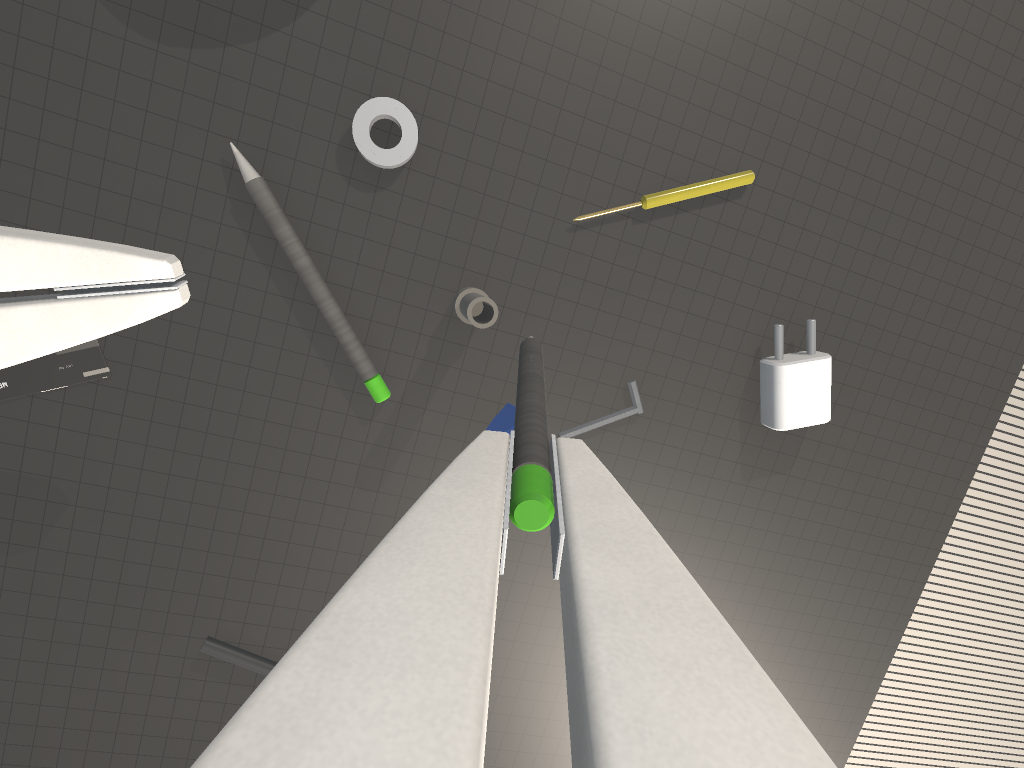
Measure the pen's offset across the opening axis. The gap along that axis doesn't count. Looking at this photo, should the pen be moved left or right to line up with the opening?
It should be moved left.

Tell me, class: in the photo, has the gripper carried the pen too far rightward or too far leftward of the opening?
It has carried it too far rightward.

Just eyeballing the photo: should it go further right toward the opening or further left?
It should go further left.

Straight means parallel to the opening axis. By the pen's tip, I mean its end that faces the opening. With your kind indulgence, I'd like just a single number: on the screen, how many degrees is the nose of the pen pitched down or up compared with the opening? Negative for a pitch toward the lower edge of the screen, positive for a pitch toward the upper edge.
+7°

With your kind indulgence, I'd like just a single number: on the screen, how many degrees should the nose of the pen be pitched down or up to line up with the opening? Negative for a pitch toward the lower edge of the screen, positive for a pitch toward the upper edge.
-7°

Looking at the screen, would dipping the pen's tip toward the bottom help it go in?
Yes

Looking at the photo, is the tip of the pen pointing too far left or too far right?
It's pointing too far right.

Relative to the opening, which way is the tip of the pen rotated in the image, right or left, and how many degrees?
Right, 12 degrees

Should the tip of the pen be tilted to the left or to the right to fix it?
The tip should be tilted to the left.

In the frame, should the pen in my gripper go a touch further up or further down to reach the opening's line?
up
